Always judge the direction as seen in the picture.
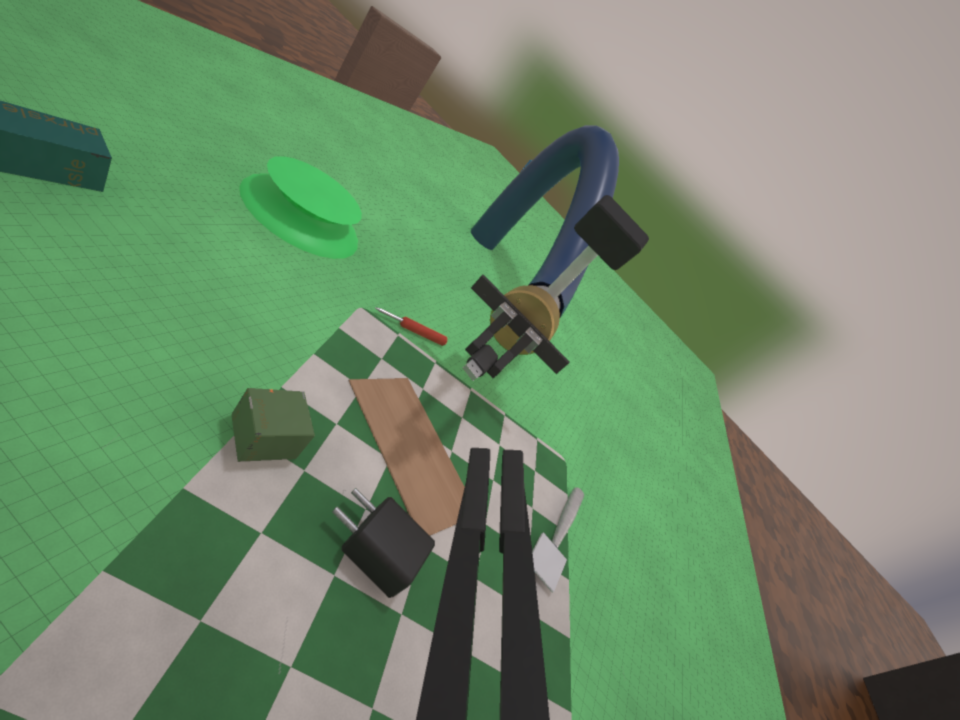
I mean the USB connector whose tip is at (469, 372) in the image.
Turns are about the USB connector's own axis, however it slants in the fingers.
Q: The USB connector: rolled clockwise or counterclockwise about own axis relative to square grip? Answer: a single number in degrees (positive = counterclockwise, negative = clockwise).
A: -7.7
